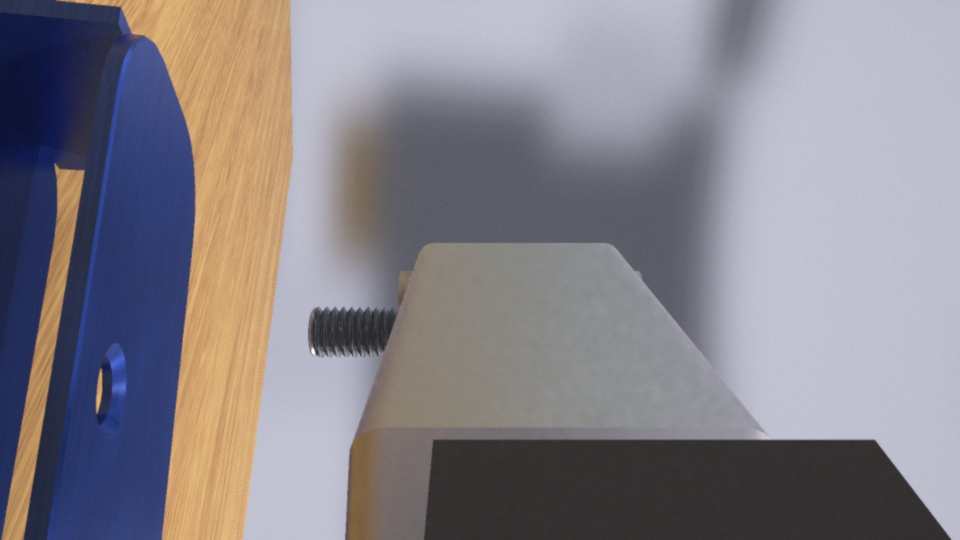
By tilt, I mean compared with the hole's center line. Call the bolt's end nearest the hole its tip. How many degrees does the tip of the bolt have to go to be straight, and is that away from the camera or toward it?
12°, toward the camera
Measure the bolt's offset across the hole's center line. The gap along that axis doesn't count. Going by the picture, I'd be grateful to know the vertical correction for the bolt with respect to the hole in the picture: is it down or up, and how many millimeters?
Down, 8.7 mm
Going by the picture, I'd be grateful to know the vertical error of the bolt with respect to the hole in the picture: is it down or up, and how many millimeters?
Up, 8.7 mm
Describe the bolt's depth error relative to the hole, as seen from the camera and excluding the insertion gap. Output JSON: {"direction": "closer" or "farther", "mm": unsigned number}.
{"direction": "farther", "mm": 4.6}
